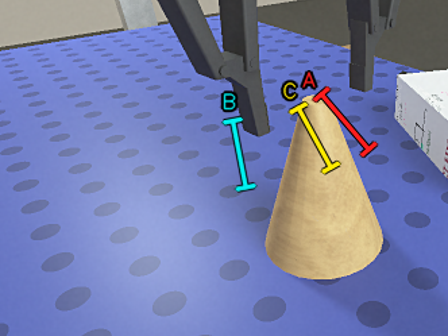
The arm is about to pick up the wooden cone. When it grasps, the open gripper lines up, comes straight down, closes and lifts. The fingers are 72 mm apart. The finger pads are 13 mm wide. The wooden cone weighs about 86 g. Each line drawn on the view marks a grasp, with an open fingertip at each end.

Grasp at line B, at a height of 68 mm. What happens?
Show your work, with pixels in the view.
Open fingertips: (232, 120) and (245, 187)
Way in: clear.
Between the pads: nothing. They close 21 mm to the side of it.
Answer: The fingers miss it, and close on air.
